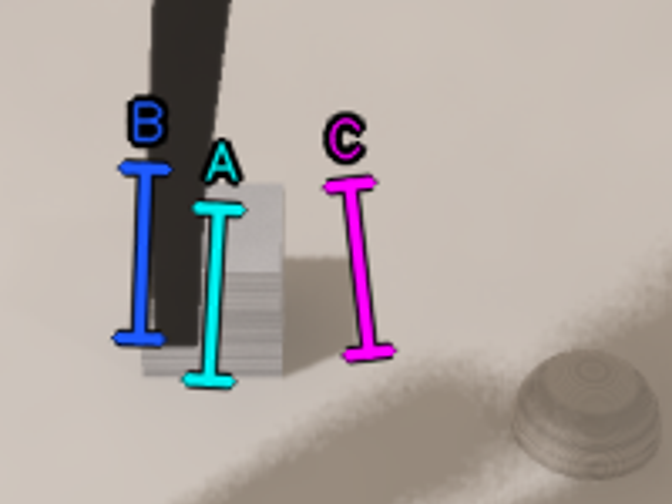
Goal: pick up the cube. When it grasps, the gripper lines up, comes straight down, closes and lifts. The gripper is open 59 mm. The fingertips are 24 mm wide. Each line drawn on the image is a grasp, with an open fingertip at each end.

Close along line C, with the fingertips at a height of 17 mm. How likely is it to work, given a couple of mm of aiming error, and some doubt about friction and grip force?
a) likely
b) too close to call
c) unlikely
c
